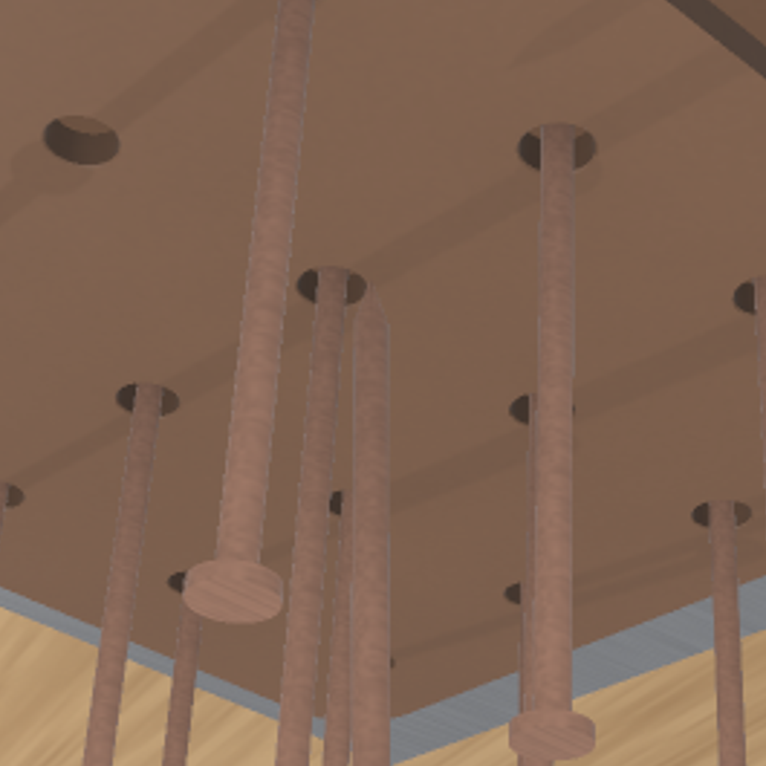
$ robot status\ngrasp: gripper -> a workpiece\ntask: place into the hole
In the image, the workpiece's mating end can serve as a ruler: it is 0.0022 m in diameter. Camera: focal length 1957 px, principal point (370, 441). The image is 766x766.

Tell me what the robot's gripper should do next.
Swing the workpiece's back end 3° left and 2° away from the camera, pivoting on its tip. Shift the workpiece 19.9 mm left and 3.6 mm away from the camera. Then guide it straight in.
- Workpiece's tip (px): (370, 283)
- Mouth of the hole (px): (81, 142)
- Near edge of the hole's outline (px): (82, 117)
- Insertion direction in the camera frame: [0.06, -0.85, 0.53]
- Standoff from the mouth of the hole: 11.2 mm
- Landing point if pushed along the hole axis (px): (380, 148)
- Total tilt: 4°
